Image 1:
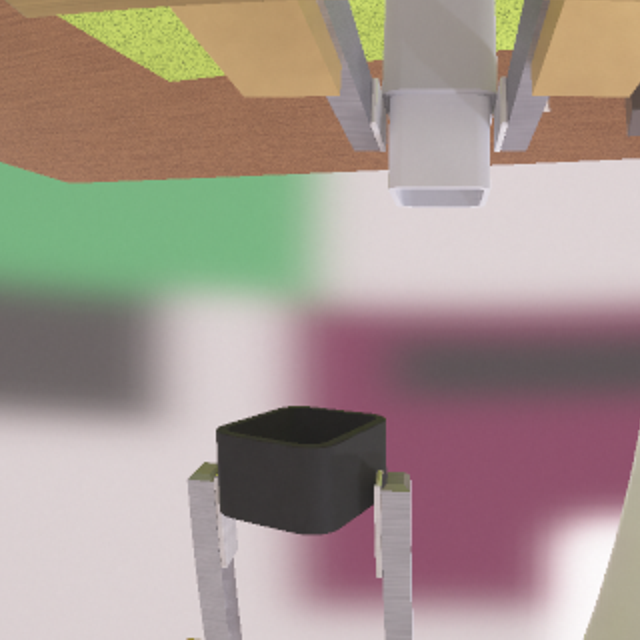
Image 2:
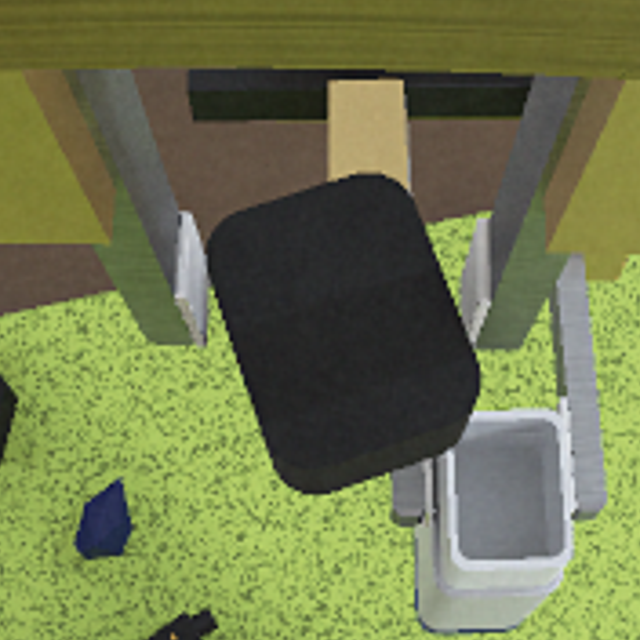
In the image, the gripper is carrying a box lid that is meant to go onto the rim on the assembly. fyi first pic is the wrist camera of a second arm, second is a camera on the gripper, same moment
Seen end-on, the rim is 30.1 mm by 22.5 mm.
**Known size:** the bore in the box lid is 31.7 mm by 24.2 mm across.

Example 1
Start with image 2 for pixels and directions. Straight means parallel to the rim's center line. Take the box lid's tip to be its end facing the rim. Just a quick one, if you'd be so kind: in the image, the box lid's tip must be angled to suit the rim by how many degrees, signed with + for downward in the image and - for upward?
+3°

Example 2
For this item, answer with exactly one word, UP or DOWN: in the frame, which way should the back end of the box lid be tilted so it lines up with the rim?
UP

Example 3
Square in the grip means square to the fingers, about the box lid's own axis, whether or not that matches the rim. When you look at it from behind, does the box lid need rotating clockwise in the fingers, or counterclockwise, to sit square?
clockwise

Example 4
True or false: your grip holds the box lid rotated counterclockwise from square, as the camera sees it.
True

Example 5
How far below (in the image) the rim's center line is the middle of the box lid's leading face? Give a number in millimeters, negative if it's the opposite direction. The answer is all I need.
-6

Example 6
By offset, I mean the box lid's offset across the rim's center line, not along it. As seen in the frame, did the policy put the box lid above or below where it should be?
Above

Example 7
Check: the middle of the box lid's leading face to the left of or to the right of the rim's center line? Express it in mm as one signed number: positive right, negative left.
-30

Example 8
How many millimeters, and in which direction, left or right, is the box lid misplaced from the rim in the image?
30 mm, left

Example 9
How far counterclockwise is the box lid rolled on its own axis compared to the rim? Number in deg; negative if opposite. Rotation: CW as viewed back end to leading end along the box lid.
18

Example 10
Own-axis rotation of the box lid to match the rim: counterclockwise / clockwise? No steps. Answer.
Clockwise
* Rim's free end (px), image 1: (440, 198)
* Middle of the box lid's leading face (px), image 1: (304, 423)
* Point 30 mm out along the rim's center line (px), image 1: (439, 325)
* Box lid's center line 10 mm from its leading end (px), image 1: (305, 465)
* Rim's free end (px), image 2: (509, 488)
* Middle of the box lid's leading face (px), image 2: (341, 357)
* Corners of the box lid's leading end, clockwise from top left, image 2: (207, 276), (392, 215), (481, 441), (287, 508)
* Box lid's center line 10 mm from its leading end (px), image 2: (341, 336)
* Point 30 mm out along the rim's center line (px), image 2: (532, 443)
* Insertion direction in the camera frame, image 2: [-0.01, 0.33, 0.94]
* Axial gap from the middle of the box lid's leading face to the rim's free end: 53 mm
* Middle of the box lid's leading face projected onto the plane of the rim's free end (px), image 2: (342, 454)
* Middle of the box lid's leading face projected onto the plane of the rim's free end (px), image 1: (307, 192)

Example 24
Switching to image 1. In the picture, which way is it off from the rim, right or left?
left

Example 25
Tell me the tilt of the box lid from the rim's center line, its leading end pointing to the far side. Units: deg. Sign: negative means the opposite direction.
-3
